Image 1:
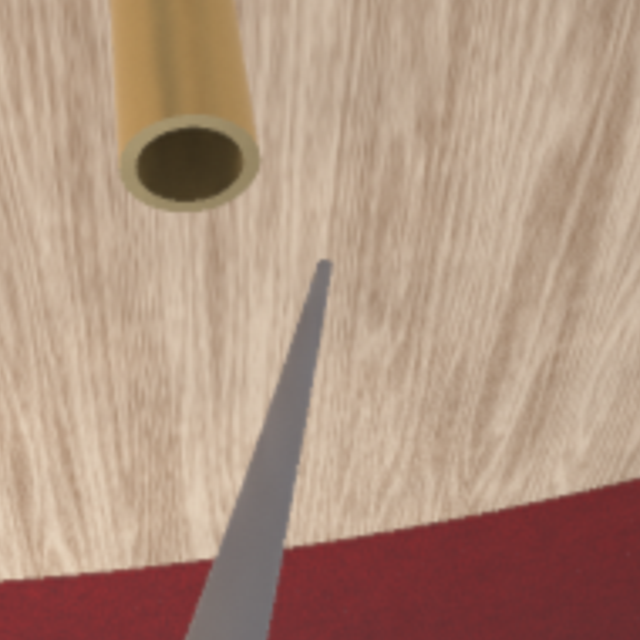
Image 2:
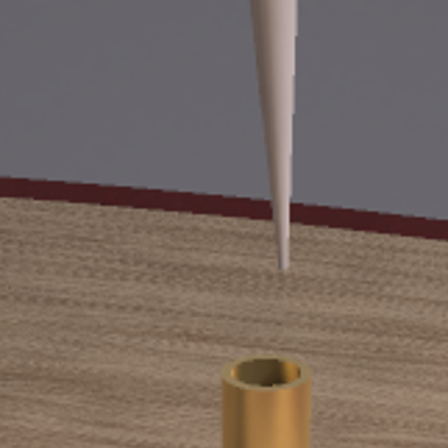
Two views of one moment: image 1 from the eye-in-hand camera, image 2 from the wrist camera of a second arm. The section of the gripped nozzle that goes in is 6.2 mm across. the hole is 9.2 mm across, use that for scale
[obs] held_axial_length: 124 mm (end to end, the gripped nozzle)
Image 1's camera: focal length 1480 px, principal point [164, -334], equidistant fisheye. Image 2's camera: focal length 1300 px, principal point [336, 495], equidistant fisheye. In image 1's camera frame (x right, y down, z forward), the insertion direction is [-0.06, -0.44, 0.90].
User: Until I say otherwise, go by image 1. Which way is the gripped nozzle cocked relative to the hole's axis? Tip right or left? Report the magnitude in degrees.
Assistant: Right, 18 degrees

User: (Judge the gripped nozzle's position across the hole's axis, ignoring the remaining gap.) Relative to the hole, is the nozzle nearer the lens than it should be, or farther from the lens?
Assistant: Farther

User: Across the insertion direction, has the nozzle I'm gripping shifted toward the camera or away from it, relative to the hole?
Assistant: It has shifted away from the camera.

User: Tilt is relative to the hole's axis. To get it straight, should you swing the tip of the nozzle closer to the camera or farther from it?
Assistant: closer
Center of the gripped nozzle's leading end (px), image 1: [325, 264]
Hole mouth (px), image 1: [189, 165]
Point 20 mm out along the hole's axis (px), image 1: [210, 349]
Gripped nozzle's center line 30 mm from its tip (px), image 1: [243, 578]
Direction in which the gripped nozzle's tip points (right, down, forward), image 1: [0.25, -0.42, 0.87]
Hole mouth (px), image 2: [266, 372]
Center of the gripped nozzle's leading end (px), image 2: [283, 267]
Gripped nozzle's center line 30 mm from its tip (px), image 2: [275, 72]
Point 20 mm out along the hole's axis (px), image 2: [267, 227]
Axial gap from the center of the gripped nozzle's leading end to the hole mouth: 11.4 mm
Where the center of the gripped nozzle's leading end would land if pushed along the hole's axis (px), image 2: [282, 344]
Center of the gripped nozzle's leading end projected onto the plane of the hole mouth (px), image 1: [306, 166]
